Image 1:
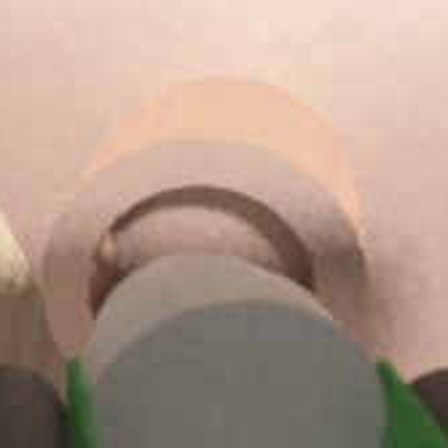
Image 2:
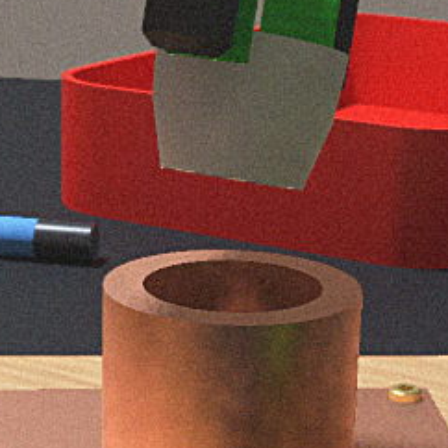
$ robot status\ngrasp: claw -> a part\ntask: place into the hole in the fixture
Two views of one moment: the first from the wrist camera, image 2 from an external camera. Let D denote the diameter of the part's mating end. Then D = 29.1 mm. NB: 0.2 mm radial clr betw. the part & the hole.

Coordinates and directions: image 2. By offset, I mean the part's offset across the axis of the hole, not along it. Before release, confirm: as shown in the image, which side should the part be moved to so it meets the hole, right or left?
Right

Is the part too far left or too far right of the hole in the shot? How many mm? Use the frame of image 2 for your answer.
Left, 0.8 mm

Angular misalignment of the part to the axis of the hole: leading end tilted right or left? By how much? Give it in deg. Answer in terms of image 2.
Left, 7°

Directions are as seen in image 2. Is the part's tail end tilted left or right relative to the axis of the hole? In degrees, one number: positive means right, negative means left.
7

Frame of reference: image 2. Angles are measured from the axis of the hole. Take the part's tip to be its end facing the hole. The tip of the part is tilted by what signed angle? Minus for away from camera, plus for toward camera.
+14°

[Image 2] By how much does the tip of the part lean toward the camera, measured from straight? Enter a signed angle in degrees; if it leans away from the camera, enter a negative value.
14°
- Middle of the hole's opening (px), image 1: (198, 292)
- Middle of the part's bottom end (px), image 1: (189, 341)
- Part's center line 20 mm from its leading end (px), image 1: (226, 427)
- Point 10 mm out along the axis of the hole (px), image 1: (192, 322)
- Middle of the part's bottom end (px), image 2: (231, 178)
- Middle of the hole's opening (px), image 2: (233, 284)
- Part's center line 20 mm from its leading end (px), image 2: (251, 54)
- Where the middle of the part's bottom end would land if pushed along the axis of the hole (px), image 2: (228, 283)
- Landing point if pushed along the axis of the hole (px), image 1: (201, 286)
